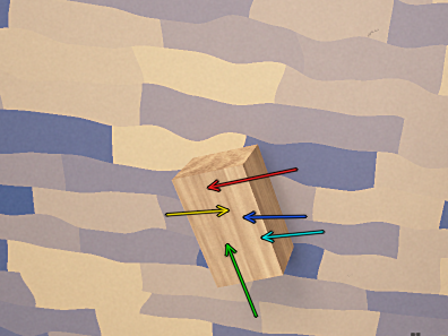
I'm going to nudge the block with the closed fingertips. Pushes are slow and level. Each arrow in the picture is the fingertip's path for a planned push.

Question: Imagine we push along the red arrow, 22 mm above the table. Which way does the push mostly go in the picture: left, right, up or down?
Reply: left

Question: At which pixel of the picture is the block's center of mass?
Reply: [237, 215]

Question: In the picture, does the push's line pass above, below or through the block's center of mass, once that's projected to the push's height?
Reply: Above it

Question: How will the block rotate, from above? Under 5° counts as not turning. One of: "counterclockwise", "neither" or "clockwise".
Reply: counterclockwise
